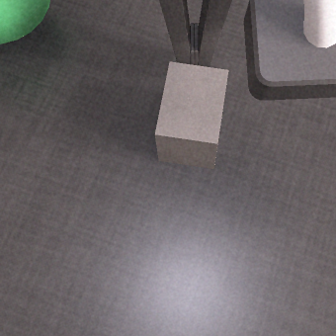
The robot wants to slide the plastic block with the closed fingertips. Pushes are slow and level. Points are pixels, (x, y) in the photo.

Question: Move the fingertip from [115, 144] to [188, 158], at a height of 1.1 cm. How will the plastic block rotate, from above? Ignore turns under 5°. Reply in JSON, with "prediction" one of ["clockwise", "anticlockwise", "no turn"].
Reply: {"prediction": "anticlockwise"}
